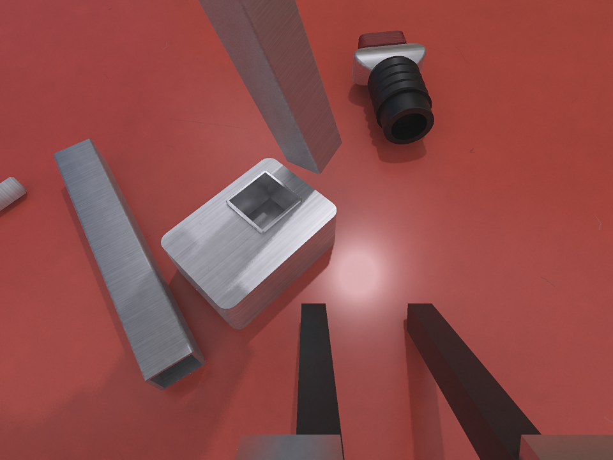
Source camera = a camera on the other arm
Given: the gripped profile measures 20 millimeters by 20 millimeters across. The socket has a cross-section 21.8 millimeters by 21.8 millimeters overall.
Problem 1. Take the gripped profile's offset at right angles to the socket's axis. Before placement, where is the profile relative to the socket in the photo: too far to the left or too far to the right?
It's too far to the right.
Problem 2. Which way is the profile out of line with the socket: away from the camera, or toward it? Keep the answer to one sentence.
It is out of line away from the camera.
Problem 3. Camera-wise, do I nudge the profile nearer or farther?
nearer
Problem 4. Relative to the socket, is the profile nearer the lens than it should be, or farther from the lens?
Farther
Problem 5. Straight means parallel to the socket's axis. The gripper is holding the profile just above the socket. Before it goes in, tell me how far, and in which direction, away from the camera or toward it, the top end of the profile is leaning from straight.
3 degrees, toward the camera
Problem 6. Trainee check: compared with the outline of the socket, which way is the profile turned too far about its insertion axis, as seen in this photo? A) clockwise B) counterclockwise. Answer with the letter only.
B
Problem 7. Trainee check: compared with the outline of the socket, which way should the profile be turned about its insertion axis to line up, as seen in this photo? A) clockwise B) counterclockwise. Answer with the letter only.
A
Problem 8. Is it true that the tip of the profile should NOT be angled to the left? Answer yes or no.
no
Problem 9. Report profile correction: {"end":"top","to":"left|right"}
{"end":"top","to":"right"}
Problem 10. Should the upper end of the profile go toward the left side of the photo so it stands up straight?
No
